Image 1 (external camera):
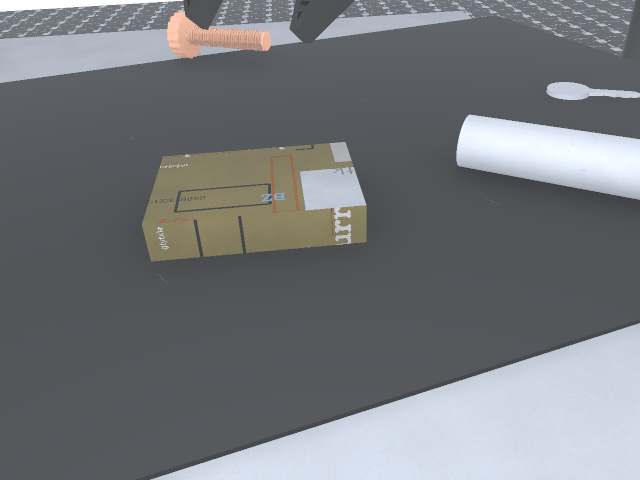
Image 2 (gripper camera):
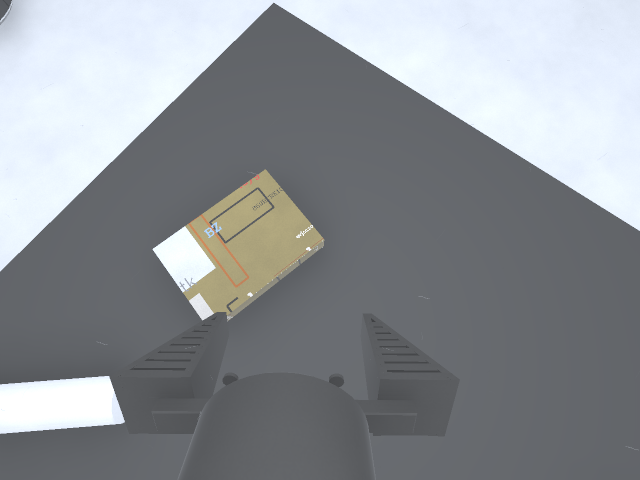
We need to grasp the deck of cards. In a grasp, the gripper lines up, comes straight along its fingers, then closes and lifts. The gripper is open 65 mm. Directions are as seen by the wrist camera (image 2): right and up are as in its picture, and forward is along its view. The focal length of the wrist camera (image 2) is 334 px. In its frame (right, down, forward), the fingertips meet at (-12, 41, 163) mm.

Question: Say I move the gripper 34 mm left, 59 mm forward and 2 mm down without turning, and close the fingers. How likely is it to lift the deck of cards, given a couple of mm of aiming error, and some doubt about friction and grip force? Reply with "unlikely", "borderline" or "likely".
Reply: unlikely

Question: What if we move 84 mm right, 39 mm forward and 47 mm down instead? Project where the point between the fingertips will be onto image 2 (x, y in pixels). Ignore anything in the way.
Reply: (439, 385)

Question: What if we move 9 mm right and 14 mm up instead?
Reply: (313, 294)

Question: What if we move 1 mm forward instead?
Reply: (294, 324)

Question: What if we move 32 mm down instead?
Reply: (294, 390)

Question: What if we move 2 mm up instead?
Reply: (294, 320)

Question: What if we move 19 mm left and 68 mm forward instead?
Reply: (274, 299)
